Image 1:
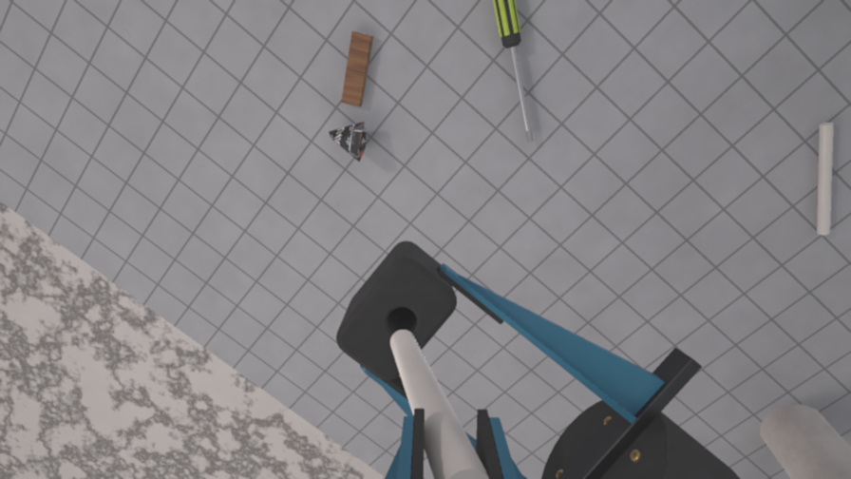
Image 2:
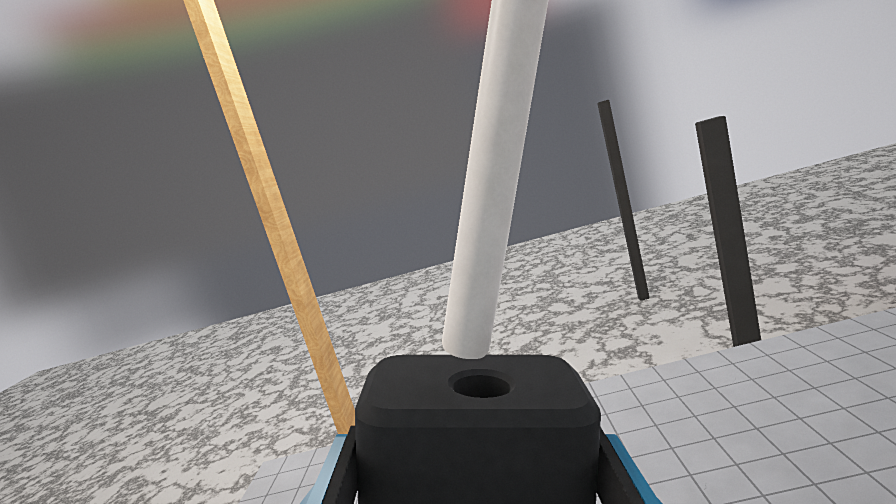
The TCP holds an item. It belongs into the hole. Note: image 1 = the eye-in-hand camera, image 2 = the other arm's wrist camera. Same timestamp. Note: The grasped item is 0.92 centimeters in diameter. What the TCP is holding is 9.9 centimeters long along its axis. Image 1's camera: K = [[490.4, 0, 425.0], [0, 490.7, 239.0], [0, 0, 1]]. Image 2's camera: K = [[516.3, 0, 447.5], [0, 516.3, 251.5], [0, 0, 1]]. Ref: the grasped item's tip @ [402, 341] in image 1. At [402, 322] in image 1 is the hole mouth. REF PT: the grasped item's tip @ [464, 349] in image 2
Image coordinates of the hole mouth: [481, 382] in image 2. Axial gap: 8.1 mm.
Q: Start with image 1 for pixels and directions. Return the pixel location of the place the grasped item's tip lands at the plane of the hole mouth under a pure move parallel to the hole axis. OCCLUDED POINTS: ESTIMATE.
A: [402, 334]

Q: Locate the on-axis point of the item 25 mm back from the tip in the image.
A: [411, 361]

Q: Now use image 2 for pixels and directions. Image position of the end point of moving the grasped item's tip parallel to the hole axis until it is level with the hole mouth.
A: [464, 389]

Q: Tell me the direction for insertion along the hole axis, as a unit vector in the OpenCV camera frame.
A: [0.00, 0.98, 0.18]

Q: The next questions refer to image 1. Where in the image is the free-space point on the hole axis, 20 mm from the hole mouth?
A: [401, 340]

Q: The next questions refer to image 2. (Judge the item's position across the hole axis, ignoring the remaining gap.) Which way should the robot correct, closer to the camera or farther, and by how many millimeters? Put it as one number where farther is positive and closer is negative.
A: +3.2 mm

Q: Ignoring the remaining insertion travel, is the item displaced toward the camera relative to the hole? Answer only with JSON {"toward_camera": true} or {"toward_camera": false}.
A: {"toward_camera": true}

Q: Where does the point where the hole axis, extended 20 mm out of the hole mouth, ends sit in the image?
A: [482, 285]

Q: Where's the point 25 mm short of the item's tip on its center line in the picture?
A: [485, 222]

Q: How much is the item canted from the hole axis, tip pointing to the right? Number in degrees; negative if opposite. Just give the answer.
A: -8.1

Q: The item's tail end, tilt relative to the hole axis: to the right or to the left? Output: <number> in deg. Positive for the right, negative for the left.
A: 8.1

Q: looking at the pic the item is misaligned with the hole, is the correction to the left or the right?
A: to the right

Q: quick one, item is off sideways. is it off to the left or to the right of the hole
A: to the left

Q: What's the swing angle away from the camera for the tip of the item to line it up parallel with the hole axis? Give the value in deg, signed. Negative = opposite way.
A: -2.1

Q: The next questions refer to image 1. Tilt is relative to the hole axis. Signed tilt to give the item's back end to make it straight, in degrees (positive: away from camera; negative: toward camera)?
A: +4.8°

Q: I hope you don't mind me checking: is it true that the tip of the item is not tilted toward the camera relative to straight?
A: Yes
